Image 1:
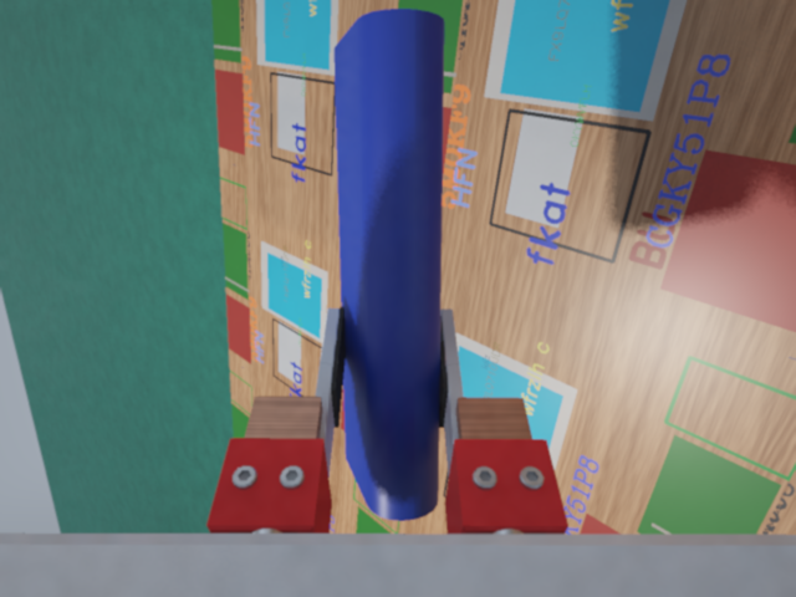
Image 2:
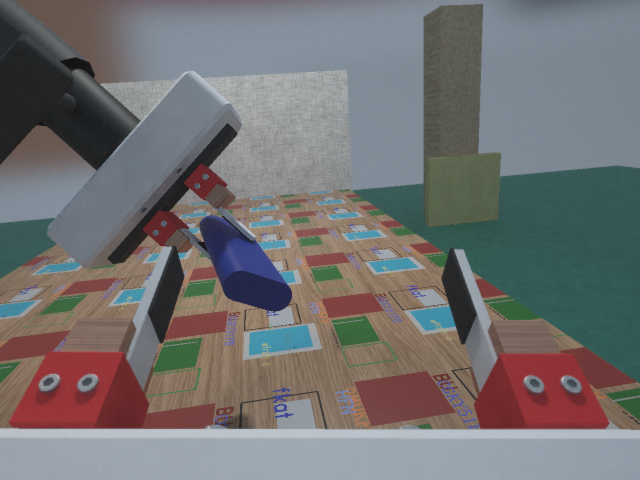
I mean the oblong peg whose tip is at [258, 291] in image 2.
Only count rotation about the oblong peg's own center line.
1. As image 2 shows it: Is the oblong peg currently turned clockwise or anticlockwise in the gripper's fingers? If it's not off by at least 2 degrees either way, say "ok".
anticlockwise
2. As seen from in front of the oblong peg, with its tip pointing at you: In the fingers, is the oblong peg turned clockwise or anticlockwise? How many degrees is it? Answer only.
anticlockwise, 17 degrees
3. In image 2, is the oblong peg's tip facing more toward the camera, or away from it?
toward
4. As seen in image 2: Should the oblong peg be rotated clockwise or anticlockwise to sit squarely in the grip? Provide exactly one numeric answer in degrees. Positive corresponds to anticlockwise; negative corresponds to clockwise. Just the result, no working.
-17
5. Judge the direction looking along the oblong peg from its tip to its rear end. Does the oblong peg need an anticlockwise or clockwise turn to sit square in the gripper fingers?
clockwise
